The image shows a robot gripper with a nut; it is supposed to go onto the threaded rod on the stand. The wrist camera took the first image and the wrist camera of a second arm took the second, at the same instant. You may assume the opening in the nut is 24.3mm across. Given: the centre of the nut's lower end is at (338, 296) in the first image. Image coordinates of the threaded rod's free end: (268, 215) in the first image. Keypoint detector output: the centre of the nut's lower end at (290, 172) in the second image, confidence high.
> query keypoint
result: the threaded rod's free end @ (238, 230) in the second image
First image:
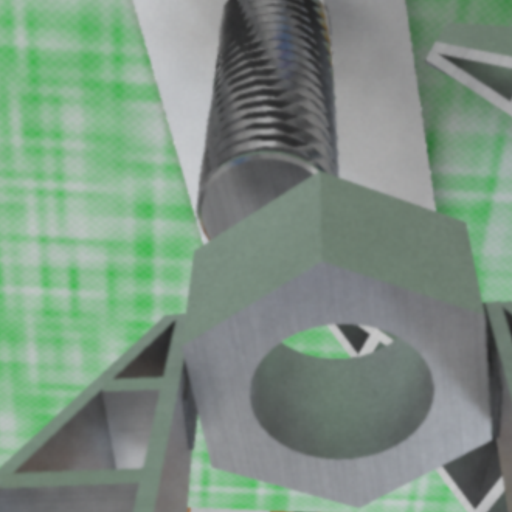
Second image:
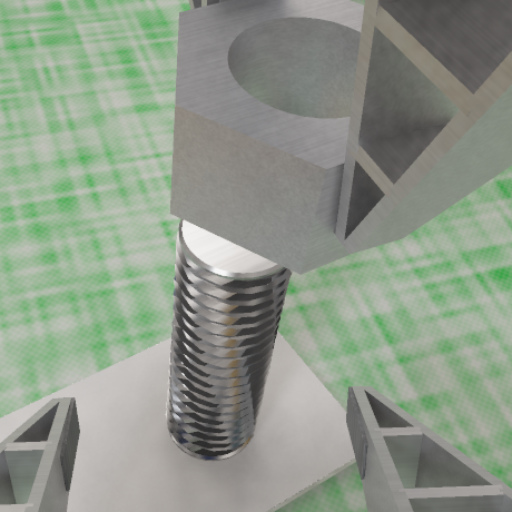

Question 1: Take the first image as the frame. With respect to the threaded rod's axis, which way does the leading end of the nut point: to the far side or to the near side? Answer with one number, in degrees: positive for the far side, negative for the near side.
0
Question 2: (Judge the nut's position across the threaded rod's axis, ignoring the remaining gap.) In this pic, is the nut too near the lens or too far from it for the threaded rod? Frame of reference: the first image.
Too near
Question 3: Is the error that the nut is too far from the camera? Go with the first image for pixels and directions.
No
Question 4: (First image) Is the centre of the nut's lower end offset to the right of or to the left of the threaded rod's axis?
Right
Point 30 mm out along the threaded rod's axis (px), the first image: (263, 336)
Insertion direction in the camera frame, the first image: [-0.03, -0.55, 0.83]
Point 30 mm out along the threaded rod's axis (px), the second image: (257, 101)
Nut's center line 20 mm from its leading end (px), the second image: (311, 66)
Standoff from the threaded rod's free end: 23.3 mm
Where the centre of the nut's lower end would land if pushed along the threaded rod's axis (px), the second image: (271, 267)
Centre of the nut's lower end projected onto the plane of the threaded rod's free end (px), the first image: (334, 205)
